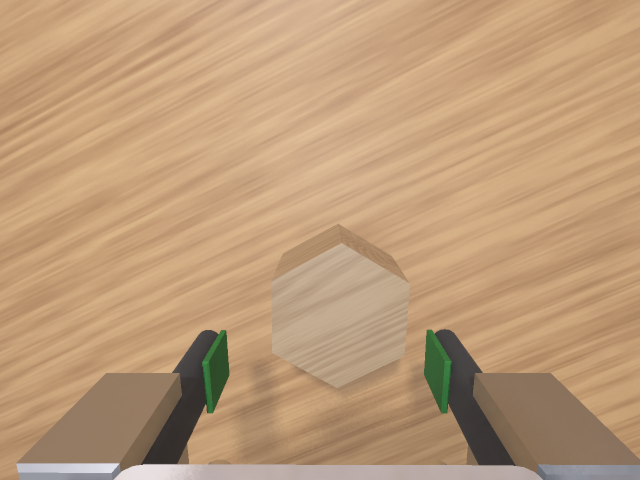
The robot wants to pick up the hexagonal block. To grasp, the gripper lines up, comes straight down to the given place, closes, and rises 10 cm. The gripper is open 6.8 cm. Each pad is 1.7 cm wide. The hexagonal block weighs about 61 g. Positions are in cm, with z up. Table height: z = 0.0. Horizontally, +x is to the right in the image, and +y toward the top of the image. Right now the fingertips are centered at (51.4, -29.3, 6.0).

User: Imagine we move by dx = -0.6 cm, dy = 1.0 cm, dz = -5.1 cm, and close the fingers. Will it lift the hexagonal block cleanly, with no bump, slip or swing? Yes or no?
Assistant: No
